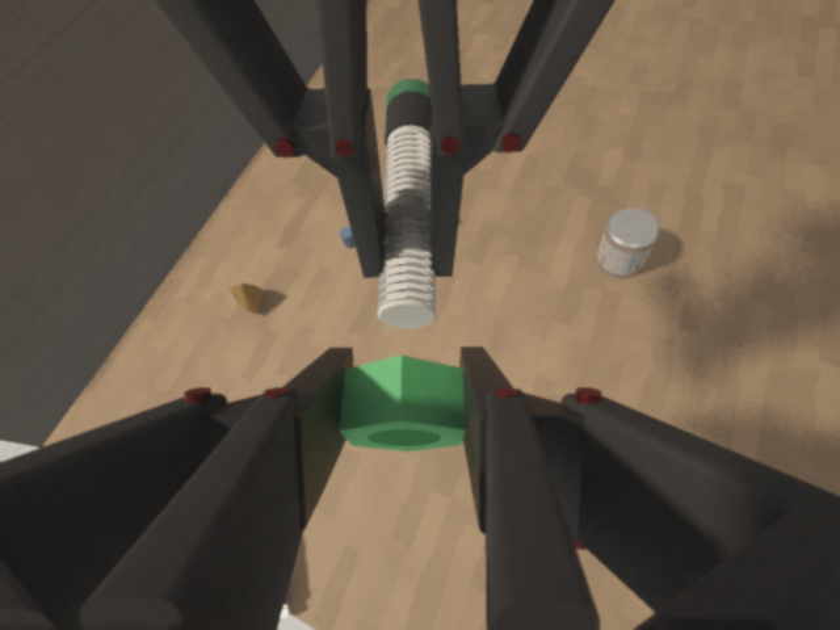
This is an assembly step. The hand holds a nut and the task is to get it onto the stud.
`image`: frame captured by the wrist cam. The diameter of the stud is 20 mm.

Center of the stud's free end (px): (406, 317)
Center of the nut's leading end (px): (405, 379)
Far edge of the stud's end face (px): (406, 328)
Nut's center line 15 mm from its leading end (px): (404, 431)
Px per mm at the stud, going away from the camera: 1.3
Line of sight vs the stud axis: 64 degrees
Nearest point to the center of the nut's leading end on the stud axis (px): (405, 385)
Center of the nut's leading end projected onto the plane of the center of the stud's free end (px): (407, 309)

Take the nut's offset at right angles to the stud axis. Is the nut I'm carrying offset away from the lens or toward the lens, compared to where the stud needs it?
It's offset toward the lens.

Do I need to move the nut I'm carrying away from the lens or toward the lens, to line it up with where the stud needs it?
I need to move it away from the lens.

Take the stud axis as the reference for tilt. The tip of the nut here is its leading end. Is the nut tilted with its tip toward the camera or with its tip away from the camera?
It's tilted 2° with its tip away from the camera.
